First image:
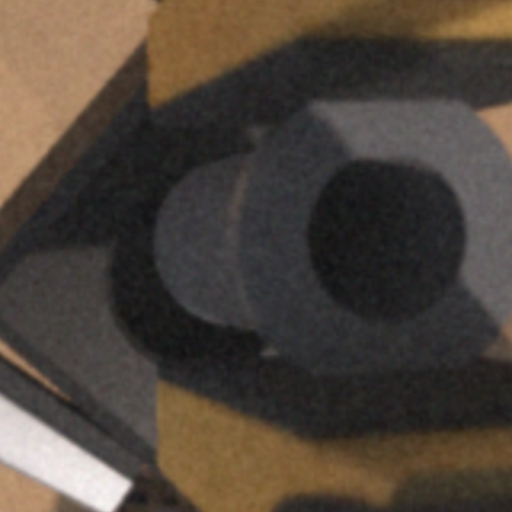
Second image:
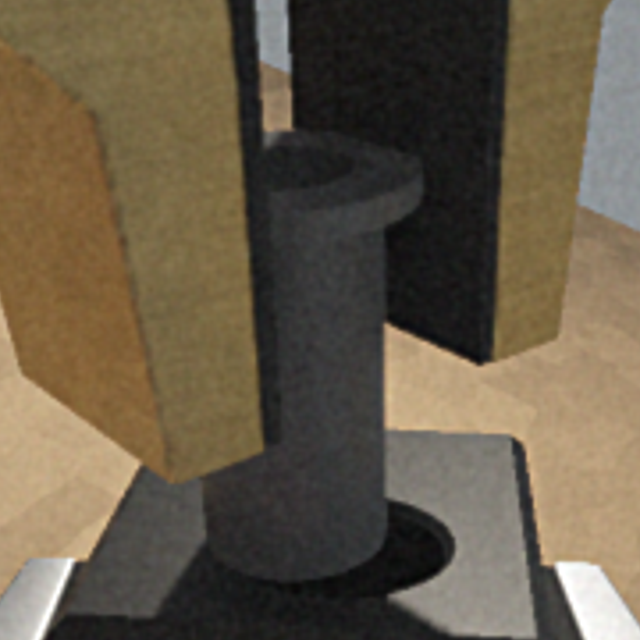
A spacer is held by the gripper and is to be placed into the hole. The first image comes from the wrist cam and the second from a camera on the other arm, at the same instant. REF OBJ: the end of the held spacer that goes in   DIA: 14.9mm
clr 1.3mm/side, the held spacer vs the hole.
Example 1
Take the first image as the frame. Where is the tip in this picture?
(233, 241)

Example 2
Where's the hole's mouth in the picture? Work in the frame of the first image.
(206, 272)

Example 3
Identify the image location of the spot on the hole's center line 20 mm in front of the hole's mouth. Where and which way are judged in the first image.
(304, 302)

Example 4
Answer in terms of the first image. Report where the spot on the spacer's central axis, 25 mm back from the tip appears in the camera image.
(357, 238)

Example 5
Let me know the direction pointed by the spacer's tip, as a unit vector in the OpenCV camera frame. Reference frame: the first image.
[-0.16, -0.03, 0.99]

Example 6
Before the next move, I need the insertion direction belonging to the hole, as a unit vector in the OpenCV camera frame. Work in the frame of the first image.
[-0.21, -0.13, 0.97]

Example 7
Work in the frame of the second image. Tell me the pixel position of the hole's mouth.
(339, 541)

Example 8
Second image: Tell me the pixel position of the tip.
(296, 529)

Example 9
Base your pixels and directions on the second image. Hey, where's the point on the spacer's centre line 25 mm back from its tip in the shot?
(279, 230)

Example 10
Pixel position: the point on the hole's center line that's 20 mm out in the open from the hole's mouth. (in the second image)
(344, 302)

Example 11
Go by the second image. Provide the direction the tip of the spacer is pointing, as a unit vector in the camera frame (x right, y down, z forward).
[0.04, 0.83, 0.56]

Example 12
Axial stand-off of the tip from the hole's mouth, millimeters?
1.0 mm

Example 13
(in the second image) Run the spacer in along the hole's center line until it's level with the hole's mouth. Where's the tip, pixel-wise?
(296, 540)

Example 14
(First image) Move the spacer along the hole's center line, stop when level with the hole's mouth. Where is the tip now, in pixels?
(229, 241)

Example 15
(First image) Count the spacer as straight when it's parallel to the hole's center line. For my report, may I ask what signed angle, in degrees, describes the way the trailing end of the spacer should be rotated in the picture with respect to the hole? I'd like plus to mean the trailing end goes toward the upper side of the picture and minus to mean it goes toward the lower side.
-5°

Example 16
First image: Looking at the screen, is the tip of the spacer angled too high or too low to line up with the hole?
Too low

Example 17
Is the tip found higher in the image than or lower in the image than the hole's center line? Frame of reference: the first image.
Higher

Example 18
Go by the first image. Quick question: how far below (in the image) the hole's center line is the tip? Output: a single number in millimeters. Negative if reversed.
-3.3

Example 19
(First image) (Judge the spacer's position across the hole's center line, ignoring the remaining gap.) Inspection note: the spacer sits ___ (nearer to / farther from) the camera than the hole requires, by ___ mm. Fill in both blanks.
Farther from, 1.4 mm

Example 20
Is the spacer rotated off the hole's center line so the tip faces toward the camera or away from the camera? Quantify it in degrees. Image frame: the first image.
Away, 4°

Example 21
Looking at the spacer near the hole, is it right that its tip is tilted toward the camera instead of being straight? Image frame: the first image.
No

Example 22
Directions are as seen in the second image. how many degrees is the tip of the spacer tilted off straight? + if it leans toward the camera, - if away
-6°

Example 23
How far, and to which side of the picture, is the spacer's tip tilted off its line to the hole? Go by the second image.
3° to the right

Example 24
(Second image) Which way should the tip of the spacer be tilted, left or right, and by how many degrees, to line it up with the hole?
Left, 3 degrees
